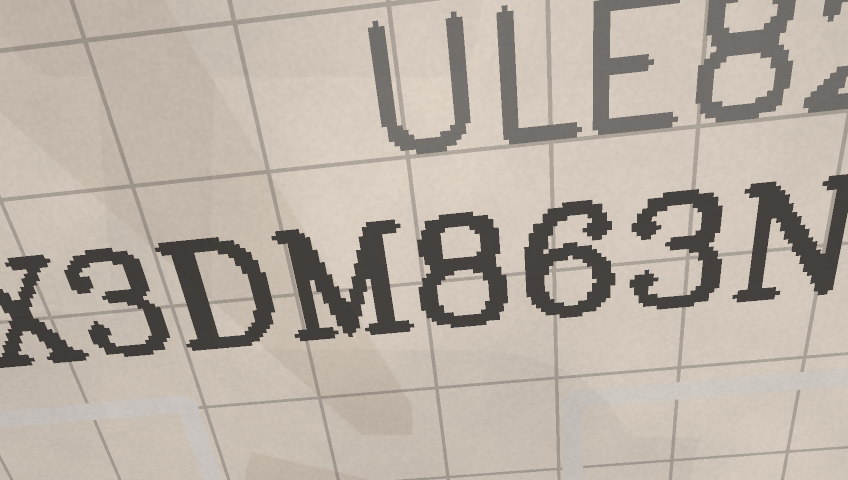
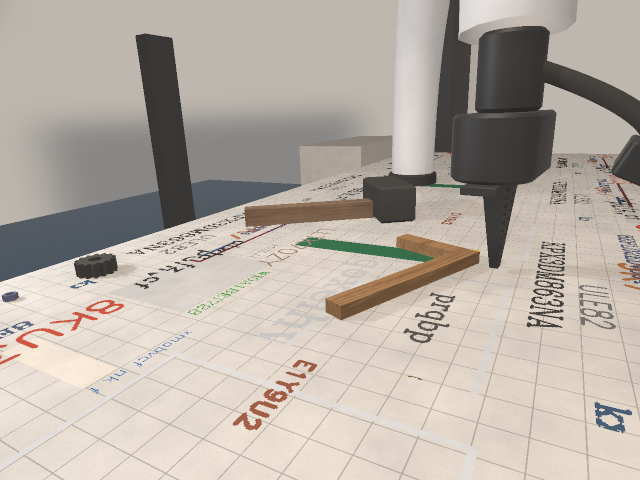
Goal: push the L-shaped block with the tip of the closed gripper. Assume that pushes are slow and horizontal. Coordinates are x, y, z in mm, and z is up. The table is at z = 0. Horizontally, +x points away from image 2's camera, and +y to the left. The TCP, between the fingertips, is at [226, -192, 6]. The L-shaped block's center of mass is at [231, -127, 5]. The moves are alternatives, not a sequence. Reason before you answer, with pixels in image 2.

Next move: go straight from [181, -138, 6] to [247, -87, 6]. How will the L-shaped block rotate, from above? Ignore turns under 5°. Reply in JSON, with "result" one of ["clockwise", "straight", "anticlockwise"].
Center of mass: [417, 268]
Path: [446, 289] to [368, 262]
Looking along the push, its line passes 22 mm left of the center of mass.
Pushing on the left turns it clockwise.
Answer: {"result": "clockwise"}

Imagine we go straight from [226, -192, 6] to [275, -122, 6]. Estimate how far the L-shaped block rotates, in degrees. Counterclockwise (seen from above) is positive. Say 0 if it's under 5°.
Center of mass: [417, 268]
Path: [494, 266] to [401, 251]
Looking along the push, its line passes 34 mm right of the center of mass.
Pushing on the right turns it counterclockwise.
Answer: 34

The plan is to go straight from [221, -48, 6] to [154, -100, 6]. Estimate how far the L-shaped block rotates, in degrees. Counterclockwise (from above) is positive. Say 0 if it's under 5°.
Center of mass: [417, 268]
Path: [325, 275] to [401, 307]
Looking along the push, its line passes 69 mm right of the center of mass.
Pushing on the right turns it counterclockwise.
Answer: 21

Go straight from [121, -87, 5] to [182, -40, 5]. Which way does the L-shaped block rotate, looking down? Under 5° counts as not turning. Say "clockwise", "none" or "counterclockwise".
Center of mass: [417, 268]
Path: [389, 332] to [314, 295]
Looking along the push, its line passes 99 mm left of the center of mass.
Pushing on the left turns it clockwise.
Answer: clockwise

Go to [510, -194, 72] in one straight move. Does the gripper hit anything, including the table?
Path of the gripper's tip: [494, 266] to [422, 155]
Height above the table: 6 mm to 72 mm
Nothing is in the way.
Answer: No.

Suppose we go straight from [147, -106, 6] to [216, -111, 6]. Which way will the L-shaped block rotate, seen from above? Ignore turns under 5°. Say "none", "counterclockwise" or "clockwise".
Center of mass: [417, 268]
Path: [411, 311] to [400, 274]
Looking along the push, its line passes 16 mm left of the center of mass.
Pushing on the left turns it clockwise.
Answer: clockwise
